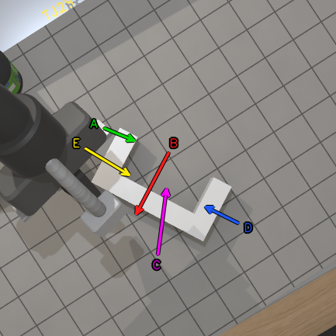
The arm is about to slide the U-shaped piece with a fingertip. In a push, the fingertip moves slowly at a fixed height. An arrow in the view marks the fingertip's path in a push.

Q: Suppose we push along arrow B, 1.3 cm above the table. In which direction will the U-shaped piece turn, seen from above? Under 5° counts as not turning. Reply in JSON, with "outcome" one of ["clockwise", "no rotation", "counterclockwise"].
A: {"outcome": "counterclockwise"}
